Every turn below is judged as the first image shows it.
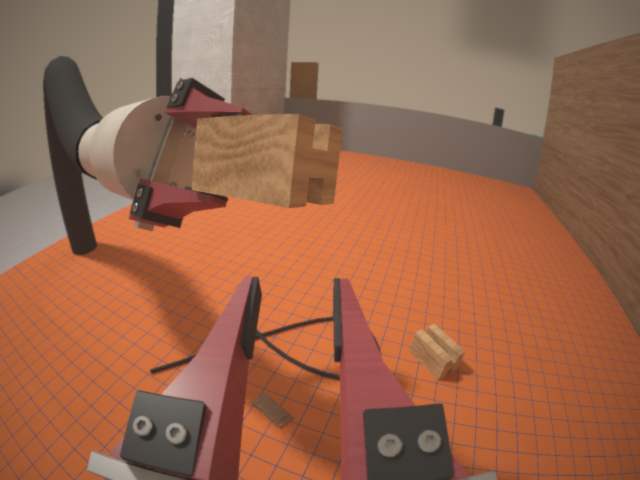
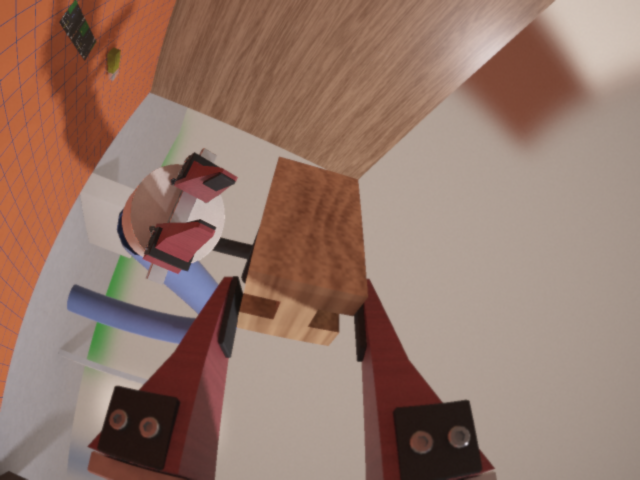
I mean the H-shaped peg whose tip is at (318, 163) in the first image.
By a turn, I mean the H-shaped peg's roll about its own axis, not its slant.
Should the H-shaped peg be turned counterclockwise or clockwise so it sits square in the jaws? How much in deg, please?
18 degrees clockwise
